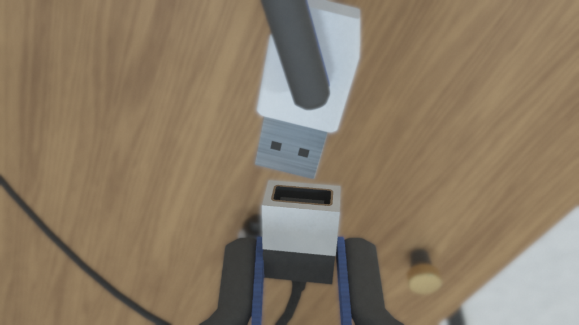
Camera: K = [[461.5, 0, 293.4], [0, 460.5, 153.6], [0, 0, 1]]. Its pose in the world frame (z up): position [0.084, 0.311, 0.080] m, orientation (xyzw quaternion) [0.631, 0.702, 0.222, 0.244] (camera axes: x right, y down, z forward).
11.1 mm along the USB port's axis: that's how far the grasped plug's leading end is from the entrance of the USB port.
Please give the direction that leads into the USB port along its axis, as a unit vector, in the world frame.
[0.99, 0.07, 0.08]

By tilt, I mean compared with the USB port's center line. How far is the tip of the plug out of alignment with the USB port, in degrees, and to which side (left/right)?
10 degrees, left

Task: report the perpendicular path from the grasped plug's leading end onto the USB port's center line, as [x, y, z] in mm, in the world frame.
[0.2, 3.4, -5.0]

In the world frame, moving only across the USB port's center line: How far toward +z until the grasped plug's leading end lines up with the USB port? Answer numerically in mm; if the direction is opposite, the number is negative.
-5.0

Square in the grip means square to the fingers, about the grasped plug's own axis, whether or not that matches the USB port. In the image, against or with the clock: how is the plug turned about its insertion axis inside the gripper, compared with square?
with the clock

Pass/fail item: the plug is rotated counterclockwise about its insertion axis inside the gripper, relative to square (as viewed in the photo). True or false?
False

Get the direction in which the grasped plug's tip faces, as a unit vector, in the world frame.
[0.99, -0.11, 0.06]

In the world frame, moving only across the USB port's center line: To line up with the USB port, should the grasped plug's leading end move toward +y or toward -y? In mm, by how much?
3.4 mm +y

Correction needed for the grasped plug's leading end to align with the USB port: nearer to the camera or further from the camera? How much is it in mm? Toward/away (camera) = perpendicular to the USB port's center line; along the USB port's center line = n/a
4.8 mm further
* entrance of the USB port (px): [302, 195]
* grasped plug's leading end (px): [285, 166]
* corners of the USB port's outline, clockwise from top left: [276, 186], [331, 190], [330, 204], [273, 199]
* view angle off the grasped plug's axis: 53 degrees
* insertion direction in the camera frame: [-0.02, 0.83, 0.56]
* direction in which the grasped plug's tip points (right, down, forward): [-0.20, 0.80, 0.57]
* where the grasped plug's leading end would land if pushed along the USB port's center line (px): [285, 209]
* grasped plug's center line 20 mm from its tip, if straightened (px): [287, 72]
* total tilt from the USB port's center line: 10 degrees
